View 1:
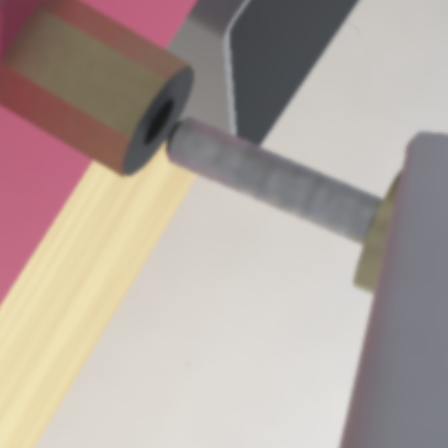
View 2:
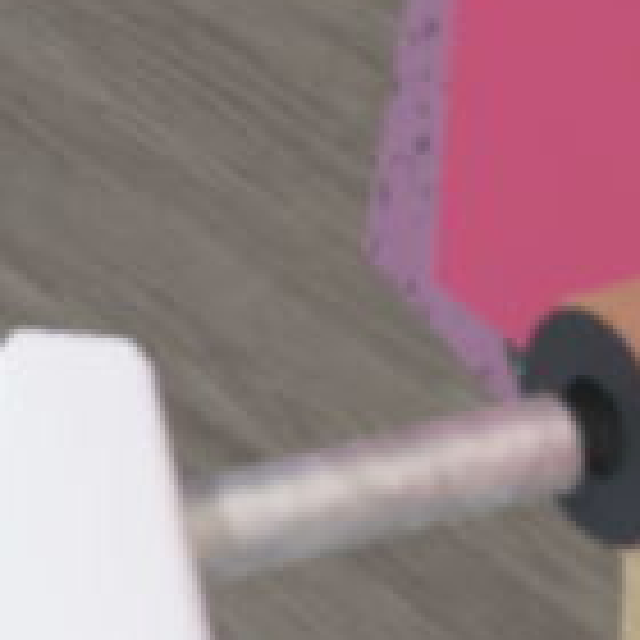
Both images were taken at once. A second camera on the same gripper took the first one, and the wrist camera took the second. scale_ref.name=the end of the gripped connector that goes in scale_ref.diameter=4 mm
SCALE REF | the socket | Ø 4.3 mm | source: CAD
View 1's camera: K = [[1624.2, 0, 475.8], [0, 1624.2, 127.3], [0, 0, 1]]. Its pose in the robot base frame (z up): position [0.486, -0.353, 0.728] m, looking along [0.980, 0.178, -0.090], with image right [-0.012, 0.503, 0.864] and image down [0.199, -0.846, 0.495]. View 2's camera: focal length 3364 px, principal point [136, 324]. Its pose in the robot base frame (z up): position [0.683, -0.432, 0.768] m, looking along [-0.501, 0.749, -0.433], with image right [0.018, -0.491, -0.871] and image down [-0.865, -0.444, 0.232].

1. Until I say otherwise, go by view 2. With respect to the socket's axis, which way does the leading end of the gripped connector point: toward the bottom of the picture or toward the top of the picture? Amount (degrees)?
3 degrees down
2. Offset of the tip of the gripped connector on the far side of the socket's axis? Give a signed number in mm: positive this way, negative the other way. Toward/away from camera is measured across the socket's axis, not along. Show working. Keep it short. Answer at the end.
View 2: leading end at [568, 439], socket at [594, 427]
View 1: leading end at [173, 137], socket at [158, 121]
Let g be the gap along the axis, d the offset away from view 2's camera, and s the offset downward in view 2
s ≈ 0.2 mm
In view 2 it looks 1.1 mm out along the axis: 0.84 g + 0.54 d = 1.1
In view 1 it looks 0.5 mm across the axis (down is positive): -0.84 d + 0.55 s = 0.5
Solving: g = 1.6 mm, d = -0.5 mm
Answer: -0.5
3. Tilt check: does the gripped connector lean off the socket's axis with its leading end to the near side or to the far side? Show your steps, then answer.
If it were straight, the gripped connector would be seen about 58° from end-on
It's seen about 65° from end-on
Its back end leans 65 - 58 = 7° to the far side, so its leading end points to the near side
Answer: near side
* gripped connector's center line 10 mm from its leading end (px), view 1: [288, 185]
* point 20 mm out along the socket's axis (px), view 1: [376, 248]
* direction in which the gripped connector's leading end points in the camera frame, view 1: [-0.92, -0.38, 0.11]
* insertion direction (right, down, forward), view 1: [-0.86, -0.49, 0.09]
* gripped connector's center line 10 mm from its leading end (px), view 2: [339, 496]
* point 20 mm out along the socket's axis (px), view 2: [158, 559]
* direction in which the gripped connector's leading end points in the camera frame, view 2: [0.92, -0.21, 0.32]
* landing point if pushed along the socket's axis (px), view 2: [601, 429]
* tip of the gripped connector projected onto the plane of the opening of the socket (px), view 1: [156, 127]
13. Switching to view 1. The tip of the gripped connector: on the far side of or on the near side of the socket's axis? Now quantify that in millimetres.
0.1 mm to the far side
